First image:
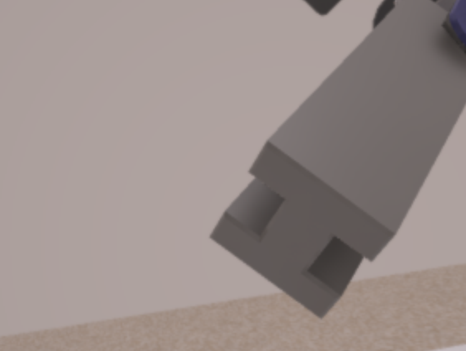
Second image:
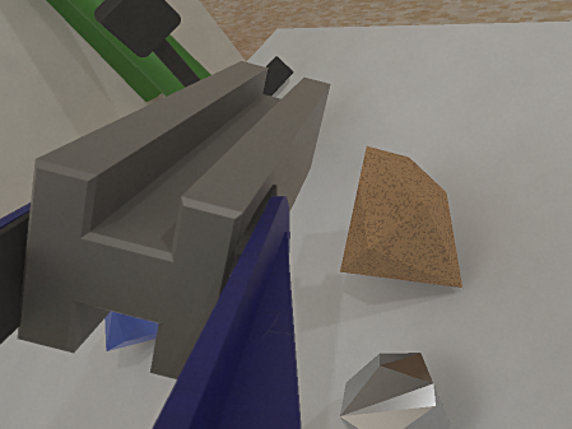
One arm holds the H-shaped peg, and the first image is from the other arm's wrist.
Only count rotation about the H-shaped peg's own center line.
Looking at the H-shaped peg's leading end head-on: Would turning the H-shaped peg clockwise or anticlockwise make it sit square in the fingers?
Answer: clockwise

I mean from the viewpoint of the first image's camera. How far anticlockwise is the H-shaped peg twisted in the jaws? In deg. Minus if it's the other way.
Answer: 14.1
